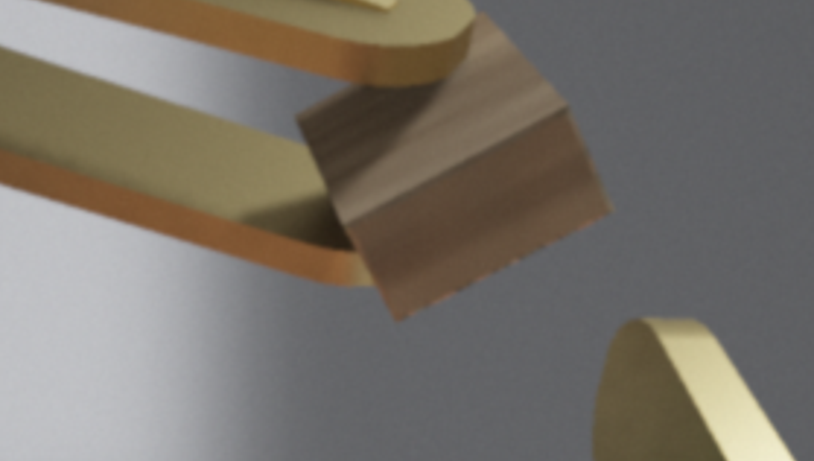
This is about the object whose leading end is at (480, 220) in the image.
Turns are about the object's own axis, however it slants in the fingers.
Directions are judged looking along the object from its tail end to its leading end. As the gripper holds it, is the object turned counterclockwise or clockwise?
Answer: Clockwise

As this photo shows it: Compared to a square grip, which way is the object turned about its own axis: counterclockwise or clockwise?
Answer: Counterclockwise

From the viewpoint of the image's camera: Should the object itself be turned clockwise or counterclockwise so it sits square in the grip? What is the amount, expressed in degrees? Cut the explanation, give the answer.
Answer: 31.9 degrees clockwise
